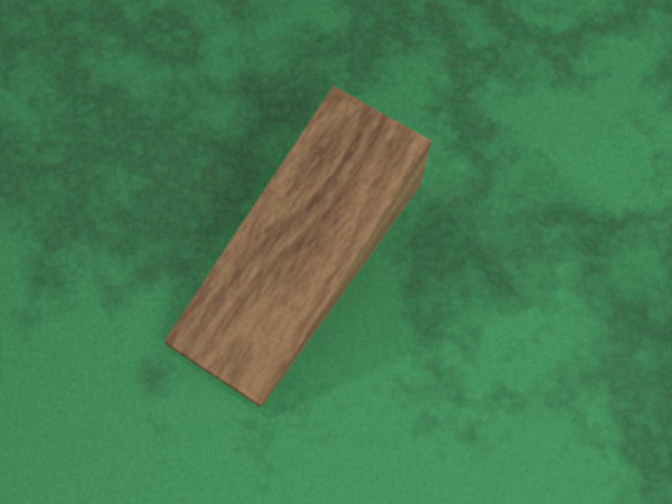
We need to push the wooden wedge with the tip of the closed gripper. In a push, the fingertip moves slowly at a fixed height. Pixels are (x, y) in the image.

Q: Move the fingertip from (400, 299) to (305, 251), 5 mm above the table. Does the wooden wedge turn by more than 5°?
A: Yes.

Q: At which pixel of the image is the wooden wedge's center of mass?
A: (321, 218)

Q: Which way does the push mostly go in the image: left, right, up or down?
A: left
